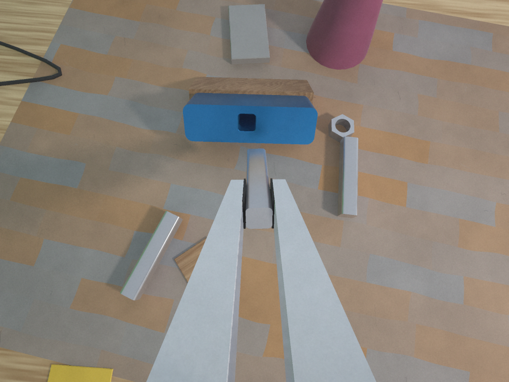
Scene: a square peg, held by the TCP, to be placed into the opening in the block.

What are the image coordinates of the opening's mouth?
(246, 122)
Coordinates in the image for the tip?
(256, 157)
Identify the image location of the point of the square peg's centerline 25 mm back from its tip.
(257, 175)
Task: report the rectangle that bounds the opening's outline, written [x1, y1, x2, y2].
[237, 113, 255, 131]
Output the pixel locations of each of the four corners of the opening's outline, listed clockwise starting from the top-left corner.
(237, 113), (255, 114), (255, 131), (237, 131)
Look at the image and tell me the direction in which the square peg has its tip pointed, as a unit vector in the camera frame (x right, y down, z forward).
[-0.01, -0.55, 0.84]
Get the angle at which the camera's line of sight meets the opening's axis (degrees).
18
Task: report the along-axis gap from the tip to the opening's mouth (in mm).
28.3
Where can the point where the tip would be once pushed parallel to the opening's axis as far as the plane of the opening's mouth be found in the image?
(256, 141)
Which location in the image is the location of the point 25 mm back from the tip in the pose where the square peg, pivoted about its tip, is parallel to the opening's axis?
(256, 174)
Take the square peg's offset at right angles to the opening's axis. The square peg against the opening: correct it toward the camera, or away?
toward the camera
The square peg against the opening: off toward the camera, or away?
away
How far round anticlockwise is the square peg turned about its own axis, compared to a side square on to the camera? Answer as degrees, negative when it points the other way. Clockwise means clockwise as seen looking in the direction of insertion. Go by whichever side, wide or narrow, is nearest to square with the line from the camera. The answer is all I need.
-2
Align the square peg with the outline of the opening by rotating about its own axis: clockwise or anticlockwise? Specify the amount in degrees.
3° clockwise
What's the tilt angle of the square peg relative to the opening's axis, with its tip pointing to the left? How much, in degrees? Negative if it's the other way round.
1
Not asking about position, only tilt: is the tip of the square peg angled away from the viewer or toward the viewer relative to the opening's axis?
toward
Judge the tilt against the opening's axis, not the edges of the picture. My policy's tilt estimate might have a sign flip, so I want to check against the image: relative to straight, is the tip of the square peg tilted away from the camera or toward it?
The tip is tilted toward the camera.
